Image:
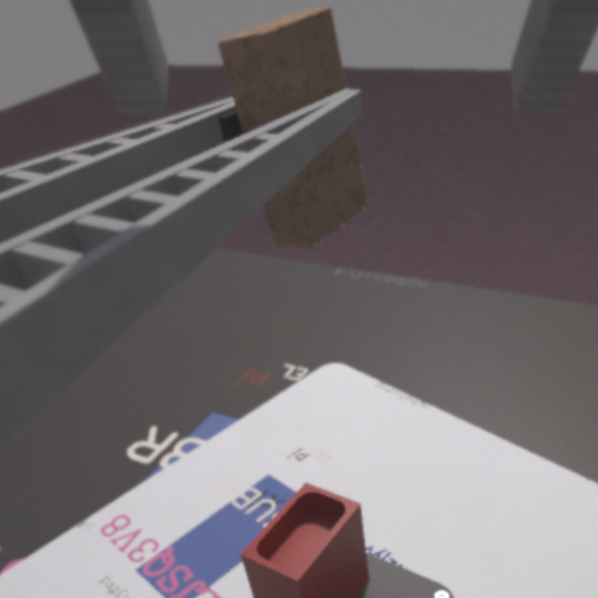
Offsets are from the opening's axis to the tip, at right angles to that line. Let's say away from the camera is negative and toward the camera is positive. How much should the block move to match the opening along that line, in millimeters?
+3.8 mm

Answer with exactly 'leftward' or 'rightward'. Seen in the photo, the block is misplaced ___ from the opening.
rightward

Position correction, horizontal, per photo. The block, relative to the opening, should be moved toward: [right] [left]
Left

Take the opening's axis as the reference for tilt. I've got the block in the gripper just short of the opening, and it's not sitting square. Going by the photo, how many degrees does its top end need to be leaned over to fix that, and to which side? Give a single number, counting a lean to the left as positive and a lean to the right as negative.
-6°

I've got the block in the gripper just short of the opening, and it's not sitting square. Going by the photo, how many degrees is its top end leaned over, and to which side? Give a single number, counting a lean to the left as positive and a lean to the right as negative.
6°

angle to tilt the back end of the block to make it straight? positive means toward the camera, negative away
+5°
